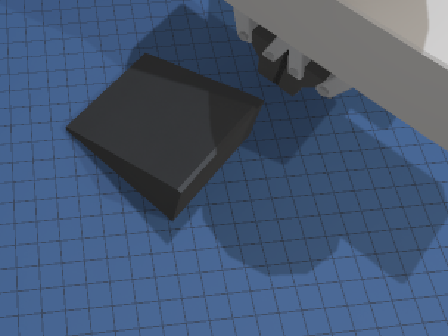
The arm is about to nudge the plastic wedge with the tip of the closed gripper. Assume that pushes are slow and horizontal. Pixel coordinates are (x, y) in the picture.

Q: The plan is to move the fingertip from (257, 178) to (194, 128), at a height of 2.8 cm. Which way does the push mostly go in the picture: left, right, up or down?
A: left

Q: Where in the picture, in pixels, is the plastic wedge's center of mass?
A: (175, 133)

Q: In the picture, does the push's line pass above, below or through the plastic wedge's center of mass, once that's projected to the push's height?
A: Through it

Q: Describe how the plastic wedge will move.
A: It slides along with almost no turn.
